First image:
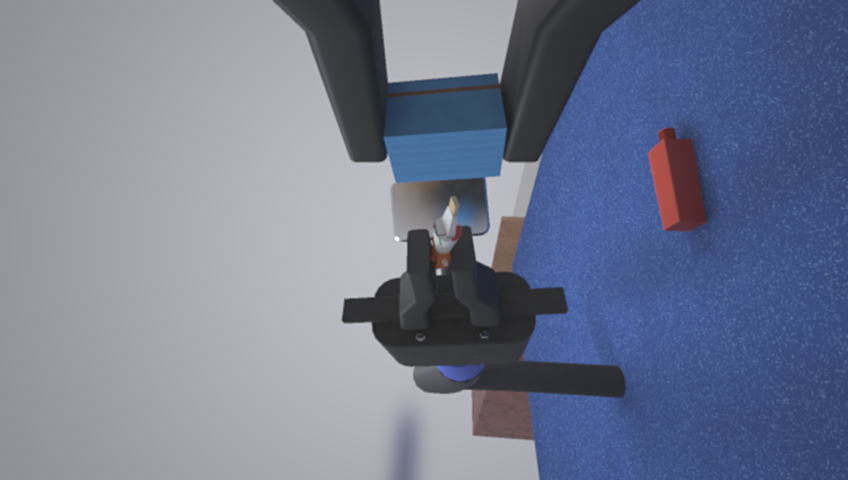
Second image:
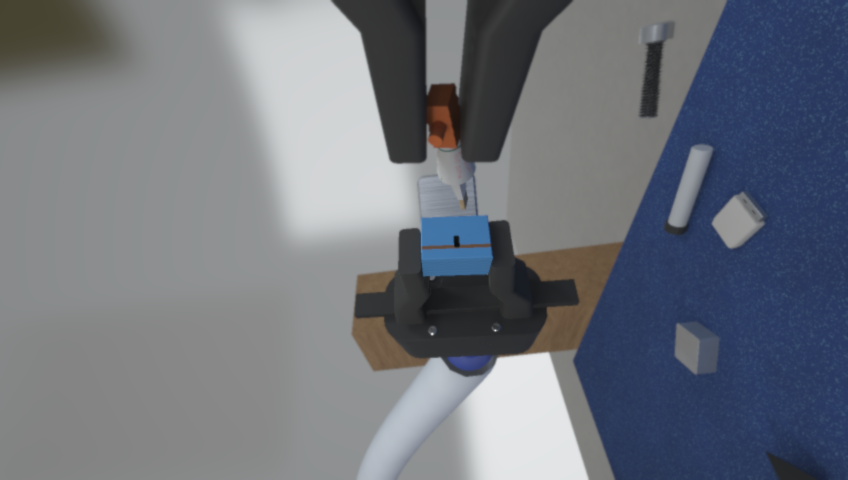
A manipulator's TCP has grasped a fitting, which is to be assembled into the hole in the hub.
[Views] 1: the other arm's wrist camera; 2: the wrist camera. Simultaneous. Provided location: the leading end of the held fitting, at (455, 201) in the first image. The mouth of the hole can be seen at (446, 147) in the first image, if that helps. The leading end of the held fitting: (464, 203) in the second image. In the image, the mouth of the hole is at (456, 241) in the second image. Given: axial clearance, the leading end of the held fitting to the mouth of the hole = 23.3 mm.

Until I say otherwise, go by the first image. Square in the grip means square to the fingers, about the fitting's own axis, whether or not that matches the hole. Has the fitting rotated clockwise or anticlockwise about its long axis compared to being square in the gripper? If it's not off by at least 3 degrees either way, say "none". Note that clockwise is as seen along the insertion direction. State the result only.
Clockwise

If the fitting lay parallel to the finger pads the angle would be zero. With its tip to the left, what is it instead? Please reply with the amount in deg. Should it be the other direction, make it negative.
-13

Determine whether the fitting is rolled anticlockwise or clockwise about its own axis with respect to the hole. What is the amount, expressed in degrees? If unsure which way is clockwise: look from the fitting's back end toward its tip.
Clockwise, 15 degrees

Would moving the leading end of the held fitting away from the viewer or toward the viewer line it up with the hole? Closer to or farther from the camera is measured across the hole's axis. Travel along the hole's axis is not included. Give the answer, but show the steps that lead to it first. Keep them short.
The first image: tip at (455, 201), hole at (446, 147)
The second image: tip at (464, 203), hole at (456, 241)
Let g be the gap along the axis, d the offset away from the first image's camera, and s the offset to the right in the first image
s ≈ 1.7 mm
In the first image it looks 17.0 mm out along the axis: 0.7 g - 0.71 d + 0.01 s = 17.0
In the second image it looks 12.2 mm out along the axis: 0.48 g - 0.87 d + 0.12 s = 12.2
Solving: g = 23.3 mm, d = -0.9 mm
So: Away

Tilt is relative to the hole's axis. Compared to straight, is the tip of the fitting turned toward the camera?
No

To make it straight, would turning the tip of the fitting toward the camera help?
Yes

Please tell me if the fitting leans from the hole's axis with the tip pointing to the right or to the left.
Right

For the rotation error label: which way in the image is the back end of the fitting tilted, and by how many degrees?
Left, 11°
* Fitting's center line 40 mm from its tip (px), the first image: (439, 259)
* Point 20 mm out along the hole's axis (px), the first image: (449, 192)
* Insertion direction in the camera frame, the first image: [-0.10, -0.50, -0.86]
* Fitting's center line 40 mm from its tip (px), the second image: (440, 100)
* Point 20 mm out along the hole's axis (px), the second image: (458, 212)
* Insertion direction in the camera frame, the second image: [0.04, 0.48, 0.88]
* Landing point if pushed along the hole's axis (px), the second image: (461, 239)
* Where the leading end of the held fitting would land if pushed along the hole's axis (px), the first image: (453, 149)
